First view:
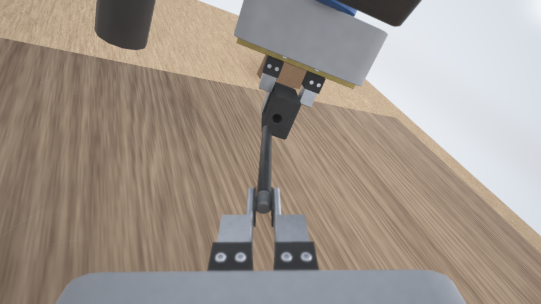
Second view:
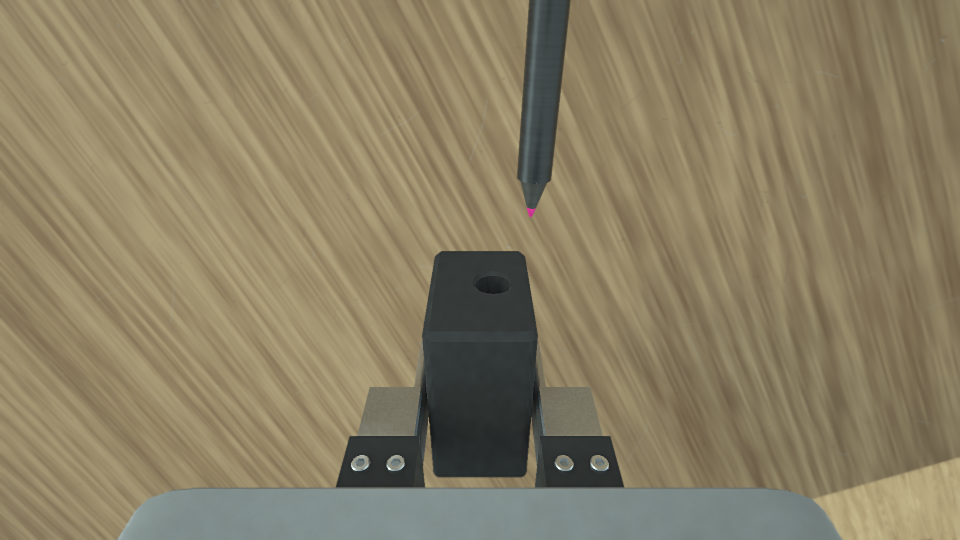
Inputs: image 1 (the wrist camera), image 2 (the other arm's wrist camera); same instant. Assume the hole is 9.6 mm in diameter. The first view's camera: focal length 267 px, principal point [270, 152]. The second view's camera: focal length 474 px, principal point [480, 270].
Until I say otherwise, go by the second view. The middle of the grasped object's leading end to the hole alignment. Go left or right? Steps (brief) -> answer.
Leading end at [530, 216], hole at [493, 282]
Gap along the axis ≈ 18.8 mm
Pushed straight in, it lands at [526, 276]
Its miss has a component of 33.5 px right
Scale that way ≈ 3.57 px/mm
Offset = 33.5 / 3.57 = 9.4 mm
=> Left

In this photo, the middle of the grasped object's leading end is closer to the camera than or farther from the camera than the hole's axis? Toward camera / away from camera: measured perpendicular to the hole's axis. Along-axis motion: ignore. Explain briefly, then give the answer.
The second view: leading end at [530, 216], hole at [493, 282]
The first view: leading end at [267, 125], hole at [276, 119]
Let g be the gap along the axis, d the offset away from the second view's camera, and s the offset to the right in the second view
s ≈ 9.4 mm
In the second view it looks 17.5 mm out along the axis: 0.84 g + 0.54 d - 0.02 s = 17.5
In the first view it looks 4.8 mm out along the axis: 0.35 g + 0.79 d - 0.5 s = 4.8
Solving: g = 18.6 mm, d = 3.8 mm
=> Farther

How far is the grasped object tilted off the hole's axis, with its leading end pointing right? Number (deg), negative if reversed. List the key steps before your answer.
Leading end at [530, 216]
30 mm back along its center line: [541, 96]
If it were straight, that would be at [537, 96]
The difference has a component of 3.3 px right
At about 4.38 px/mm, that's 3.3 / 4.38 = 0.8 mm
Its back end leans asin(0.8 / 30) = 2° that way, so its leading end points left
=> -2
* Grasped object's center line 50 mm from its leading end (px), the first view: [266, 149]
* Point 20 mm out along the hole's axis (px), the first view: [277, 126]
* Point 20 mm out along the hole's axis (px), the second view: [494, 216]
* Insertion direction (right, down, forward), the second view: [0.00, 0.85, 0.52]
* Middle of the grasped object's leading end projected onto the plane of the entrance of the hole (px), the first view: [266, 118]

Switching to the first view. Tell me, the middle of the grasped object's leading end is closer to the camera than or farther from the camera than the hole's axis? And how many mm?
Closer, 1.5 mm

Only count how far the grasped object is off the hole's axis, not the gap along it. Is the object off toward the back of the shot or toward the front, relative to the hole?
Toward the front
